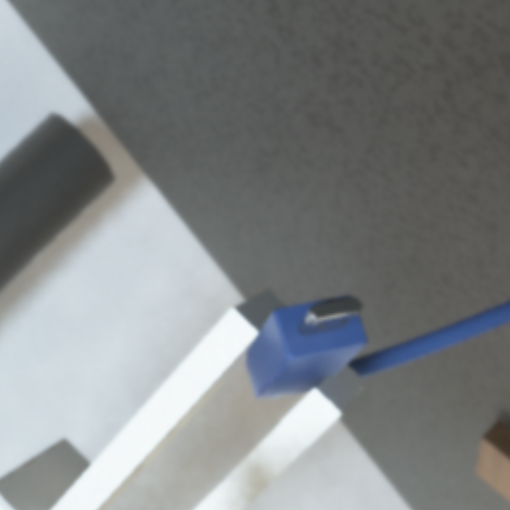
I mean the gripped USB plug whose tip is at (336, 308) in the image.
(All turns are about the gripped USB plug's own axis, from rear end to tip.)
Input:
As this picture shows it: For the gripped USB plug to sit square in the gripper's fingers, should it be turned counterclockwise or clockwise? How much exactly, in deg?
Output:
31 deg counterclockwise

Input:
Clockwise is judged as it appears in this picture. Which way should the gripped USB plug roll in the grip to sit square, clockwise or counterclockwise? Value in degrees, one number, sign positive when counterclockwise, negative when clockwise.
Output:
31

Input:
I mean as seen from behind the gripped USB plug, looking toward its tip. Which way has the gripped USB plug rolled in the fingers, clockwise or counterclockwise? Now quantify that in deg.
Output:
31 deg counterclockwise
